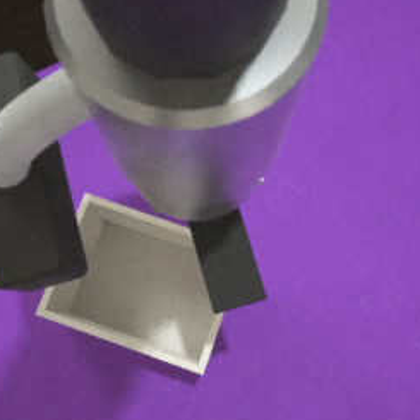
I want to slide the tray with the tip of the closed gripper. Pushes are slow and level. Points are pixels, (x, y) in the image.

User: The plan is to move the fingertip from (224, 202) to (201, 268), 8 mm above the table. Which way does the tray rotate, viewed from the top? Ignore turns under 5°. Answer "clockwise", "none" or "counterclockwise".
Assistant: clockwise
